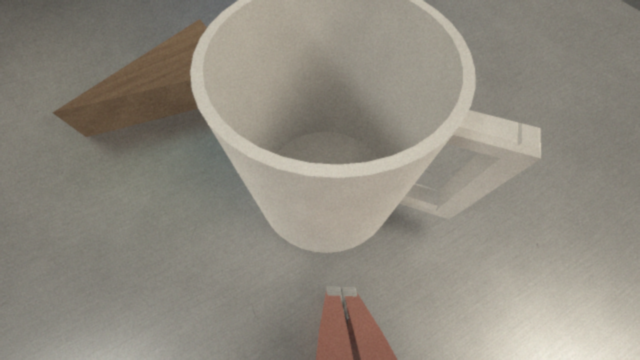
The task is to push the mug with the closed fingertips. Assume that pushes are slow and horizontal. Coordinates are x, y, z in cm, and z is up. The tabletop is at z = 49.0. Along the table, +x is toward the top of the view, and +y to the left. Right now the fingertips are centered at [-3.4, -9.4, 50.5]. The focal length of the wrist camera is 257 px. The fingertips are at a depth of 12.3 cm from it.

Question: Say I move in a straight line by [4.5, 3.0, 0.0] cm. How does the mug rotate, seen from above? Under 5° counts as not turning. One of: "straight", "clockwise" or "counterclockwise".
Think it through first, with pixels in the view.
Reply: The push goes from [340, 298] to [283, 209].
In the view, it goes mostly up.
The center of mass is at [338, 154]. Projected to the push's height, it's at [335, 177].
The push's line passes left of the center of mass.
Pushing up, left of the center of mass, turns it clockwise.
Answer: clockwise

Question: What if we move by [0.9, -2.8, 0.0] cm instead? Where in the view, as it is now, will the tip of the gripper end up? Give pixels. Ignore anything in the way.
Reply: [397, 278]

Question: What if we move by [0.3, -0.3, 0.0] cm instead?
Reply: [347, 291]

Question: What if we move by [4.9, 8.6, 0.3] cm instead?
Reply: [181, 199]
